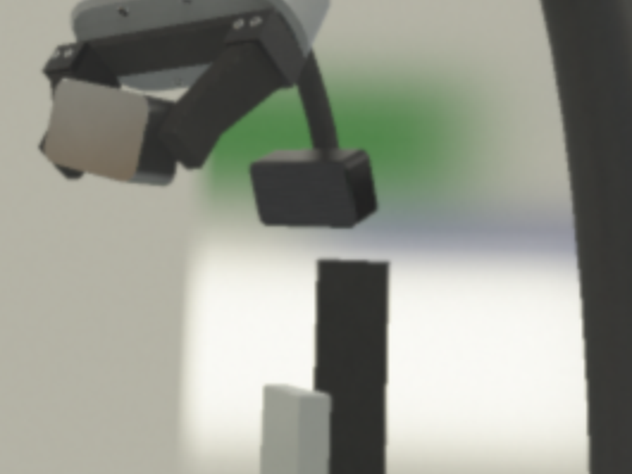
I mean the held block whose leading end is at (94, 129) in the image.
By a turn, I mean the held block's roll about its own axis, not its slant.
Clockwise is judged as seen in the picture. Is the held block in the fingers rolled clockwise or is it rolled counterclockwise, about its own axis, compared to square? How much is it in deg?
15 degrees clockwise
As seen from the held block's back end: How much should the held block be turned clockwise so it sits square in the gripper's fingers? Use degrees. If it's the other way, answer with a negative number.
15
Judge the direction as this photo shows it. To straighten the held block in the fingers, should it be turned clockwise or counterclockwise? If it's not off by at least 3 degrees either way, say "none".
Counterclockwise
